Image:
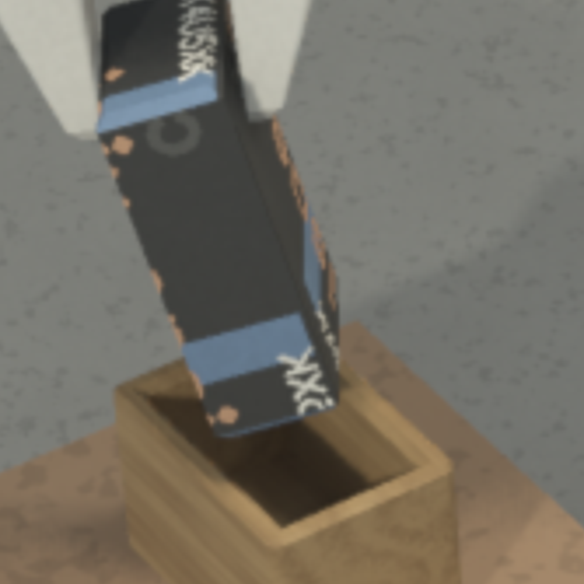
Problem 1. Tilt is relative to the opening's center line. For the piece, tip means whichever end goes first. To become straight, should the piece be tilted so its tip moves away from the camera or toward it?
It should be tilted so its tip moves away from the camera.

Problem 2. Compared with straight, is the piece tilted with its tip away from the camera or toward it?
It's tilted with its tip toward the camera.

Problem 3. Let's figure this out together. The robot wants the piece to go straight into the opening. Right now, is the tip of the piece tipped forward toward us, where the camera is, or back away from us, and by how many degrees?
Forward toward us, 6 degrees.

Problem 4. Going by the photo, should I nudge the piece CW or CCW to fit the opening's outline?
Nudge it 30° CCW.

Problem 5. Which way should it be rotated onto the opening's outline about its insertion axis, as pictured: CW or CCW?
CCW

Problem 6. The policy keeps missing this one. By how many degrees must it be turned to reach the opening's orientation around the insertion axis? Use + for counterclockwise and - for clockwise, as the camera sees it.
30°

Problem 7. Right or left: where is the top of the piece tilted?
left

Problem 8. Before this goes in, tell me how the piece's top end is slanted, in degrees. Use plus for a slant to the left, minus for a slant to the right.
+13°

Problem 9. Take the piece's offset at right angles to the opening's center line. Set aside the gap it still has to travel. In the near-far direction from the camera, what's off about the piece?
It's too far from the camera.

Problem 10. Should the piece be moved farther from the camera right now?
No

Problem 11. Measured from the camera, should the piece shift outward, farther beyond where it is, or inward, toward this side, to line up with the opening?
Inward
